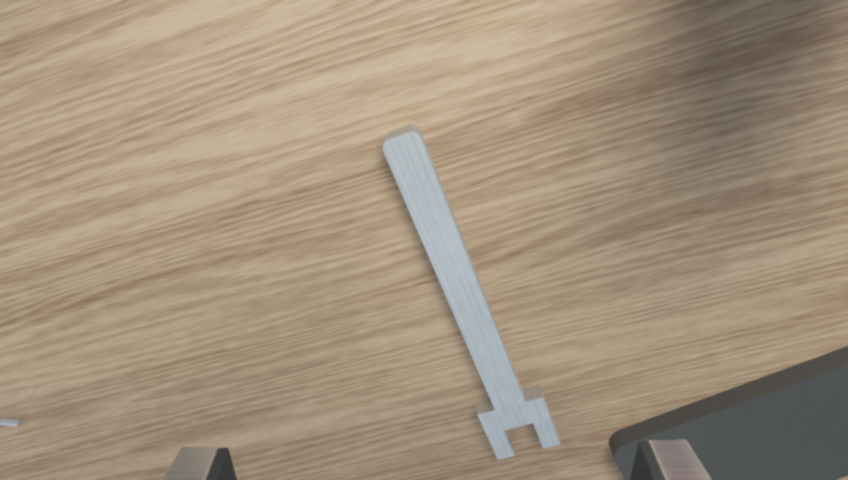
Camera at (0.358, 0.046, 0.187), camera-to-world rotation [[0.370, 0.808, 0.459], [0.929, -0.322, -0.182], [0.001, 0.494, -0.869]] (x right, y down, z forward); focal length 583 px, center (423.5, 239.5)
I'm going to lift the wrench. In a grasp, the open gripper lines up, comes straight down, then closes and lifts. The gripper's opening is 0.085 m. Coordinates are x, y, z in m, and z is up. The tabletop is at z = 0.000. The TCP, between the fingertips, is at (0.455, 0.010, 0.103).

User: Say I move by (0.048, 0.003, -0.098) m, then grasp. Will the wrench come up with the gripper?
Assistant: Yes

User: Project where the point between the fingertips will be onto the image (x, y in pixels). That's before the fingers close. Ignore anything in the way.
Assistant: (480, 335)

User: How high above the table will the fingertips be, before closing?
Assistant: 0.005 m

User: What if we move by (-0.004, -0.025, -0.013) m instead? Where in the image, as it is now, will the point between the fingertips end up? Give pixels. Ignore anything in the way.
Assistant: (329, 434)

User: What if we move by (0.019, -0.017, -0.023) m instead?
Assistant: (400, 455)
